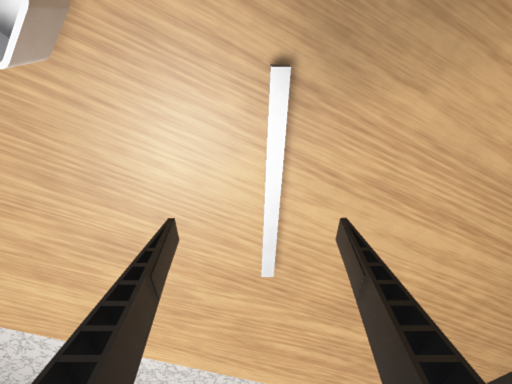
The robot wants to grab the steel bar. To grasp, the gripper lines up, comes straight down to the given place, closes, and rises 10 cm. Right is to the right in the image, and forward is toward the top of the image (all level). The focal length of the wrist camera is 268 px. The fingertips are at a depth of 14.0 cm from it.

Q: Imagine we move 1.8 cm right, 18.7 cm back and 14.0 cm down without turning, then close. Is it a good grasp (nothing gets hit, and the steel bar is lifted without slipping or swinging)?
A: No.

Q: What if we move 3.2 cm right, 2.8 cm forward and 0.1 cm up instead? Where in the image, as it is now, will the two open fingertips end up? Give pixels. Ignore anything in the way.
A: (235, 185) and (416, 184)

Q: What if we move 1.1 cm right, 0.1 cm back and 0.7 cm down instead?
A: (200, 222) and (354, 221)

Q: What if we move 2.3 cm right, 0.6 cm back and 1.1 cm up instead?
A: (219, 252) and (386, 252)

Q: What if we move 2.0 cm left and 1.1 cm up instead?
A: (130, 244) and (301, 243)

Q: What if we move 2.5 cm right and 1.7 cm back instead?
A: (227, 252) and (377, 252)

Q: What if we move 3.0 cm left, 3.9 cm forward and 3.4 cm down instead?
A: (127, 134) and (279, 133)

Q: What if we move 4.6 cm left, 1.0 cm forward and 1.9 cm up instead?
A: (59, 239) and (248, 239)

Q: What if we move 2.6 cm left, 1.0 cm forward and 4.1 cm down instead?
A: (149, 174) and (282, 173)
